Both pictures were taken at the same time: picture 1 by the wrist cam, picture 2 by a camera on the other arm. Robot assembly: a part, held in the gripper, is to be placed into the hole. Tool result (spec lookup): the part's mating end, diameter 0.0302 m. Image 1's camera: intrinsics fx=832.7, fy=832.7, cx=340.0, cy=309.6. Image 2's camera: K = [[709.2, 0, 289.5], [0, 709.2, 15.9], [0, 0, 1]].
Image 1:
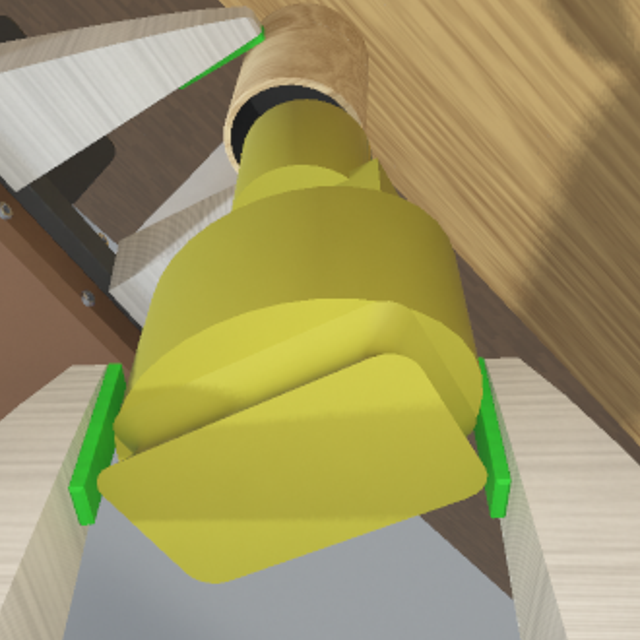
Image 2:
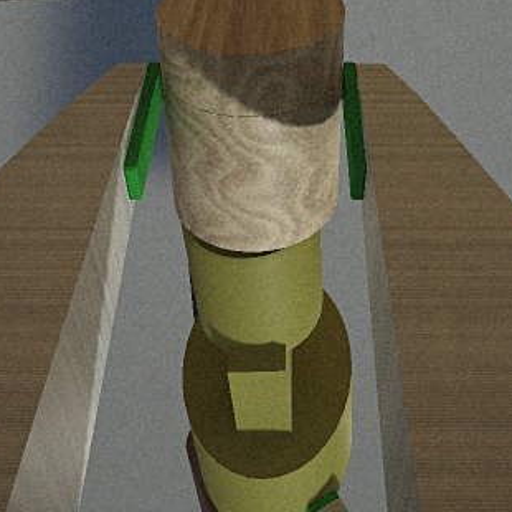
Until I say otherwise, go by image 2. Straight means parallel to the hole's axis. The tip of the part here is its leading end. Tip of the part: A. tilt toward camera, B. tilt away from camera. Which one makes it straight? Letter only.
B
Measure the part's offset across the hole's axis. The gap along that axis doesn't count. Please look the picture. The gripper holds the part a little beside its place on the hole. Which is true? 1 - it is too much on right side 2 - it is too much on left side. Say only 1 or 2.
2
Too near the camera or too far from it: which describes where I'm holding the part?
Too far from it.
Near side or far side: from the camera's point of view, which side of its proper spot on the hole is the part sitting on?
Far side
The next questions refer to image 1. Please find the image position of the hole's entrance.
[294, 143]
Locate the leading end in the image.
[307, 157]
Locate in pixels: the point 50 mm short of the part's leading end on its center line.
[301, 279]
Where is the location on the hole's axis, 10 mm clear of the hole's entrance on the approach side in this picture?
[290, 166]
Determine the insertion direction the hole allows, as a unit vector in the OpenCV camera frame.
[0.05, -0.67, 0.74]
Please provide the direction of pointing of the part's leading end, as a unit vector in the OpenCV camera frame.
[-0.01, -0.60, 0.80]
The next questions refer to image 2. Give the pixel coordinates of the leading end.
[249, 203]
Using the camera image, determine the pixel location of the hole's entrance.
[256, 191]
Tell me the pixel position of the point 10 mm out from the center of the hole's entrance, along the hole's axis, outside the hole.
[257, 227]
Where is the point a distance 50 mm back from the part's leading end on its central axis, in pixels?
[265, 341]
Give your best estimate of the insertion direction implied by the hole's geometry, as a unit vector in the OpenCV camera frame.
[0.00, -0.89, -0.46]
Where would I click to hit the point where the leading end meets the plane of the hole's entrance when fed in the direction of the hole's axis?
[248, 181]
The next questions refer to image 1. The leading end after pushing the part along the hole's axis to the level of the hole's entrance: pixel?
[309, 144]
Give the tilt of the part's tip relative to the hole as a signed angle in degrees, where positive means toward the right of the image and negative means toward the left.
-2°
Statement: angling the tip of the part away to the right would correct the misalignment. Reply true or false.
true
